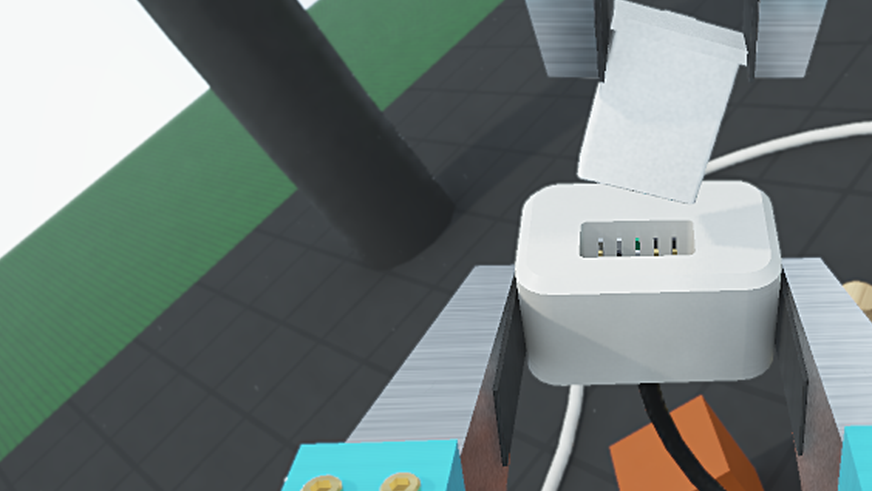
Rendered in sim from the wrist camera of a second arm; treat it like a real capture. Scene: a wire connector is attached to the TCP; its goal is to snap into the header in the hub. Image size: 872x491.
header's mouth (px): (637, 238)
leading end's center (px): (636, 180)
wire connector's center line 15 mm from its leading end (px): (662, 90)
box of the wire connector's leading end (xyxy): [577, 155, 694, 206]
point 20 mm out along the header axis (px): (633, 135)
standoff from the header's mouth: 12.9 mm
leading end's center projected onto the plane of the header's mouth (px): (638, 245)
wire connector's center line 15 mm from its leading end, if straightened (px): (633, 96)
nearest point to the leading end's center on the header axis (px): (635, 174)
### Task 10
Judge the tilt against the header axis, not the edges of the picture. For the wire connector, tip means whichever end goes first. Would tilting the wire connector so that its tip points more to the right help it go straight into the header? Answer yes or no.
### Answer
yes
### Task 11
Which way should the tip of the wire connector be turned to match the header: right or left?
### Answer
Right
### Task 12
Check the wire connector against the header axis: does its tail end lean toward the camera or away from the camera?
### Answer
away
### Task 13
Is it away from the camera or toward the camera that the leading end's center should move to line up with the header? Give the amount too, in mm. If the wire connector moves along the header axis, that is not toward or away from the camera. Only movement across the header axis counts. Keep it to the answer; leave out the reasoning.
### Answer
1.7 mm away
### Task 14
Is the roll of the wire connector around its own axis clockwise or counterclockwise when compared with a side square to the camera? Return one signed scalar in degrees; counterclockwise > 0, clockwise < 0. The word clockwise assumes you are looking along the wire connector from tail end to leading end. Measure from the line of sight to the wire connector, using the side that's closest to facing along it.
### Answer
7
